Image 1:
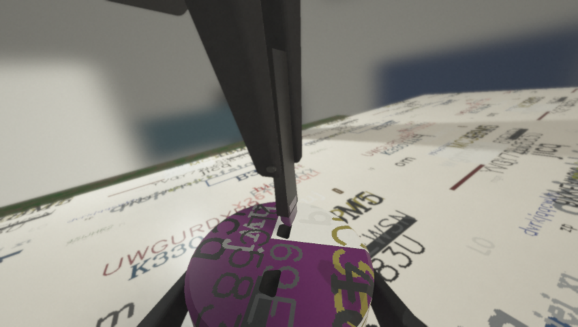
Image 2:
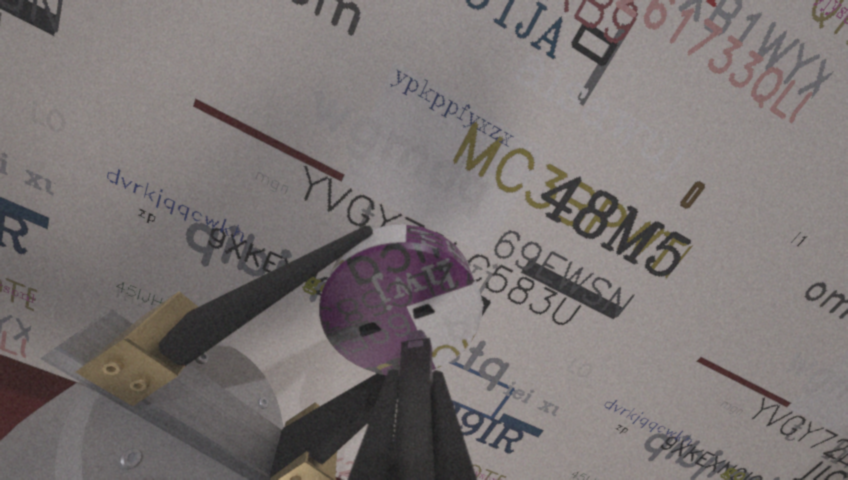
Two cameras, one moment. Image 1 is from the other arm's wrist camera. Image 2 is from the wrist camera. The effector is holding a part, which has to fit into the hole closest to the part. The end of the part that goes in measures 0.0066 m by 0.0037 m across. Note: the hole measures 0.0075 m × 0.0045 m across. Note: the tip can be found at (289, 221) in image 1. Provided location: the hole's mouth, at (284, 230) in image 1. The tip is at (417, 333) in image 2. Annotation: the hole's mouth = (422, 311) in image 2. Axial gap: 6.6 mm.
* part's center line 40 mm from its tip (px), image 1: (275, 81)
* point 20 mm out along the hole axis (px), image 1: (282, 177)
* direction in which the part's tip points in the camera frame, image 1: [0.08, 0.92, 0.39]
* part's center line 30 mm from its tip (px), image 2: (414, 427)
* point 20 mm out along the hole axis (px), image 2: (426, 359)
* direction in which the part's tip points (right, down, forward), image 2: [-0.01, -0.35, 0.94]
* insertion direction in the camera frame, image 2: [-0.05, -0.40, 0.92]
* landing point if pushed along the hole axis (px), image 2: (416, 319)
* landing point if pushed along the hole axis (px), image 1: (289, 237)

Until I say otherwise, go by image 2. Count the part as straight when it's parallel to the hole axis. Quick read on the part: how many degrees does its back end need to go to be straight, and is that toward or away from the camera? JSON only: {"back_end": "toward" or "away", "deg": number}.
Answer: {"back_end": "away", "deg": 3}

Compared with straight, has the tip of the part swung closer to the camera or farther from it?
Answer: farther

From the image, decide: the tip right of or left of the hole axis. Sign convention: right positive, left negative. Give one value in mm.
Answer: -2.2

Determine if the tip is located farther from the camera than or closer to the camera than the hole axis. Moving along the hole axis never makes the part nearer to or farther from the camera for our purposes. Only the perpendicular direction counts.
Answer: farther

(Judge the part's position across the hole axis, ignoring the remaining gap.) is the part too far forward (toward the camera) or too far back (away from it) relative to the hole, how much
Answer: too far back, 3.2 mm

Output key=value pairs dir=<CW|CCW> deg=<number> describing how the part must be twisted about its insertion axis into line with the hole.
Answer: dir=CCW deg=10

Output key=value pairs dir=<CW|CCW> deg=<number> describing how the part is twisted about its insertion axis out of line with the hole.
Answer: dir=CW deg=10

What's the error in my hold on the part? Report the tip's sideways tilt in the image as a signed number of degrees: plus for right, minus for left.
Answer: 2°

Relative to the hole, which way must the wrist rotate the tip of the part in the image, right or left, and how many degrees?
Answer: Left, 2 degrees
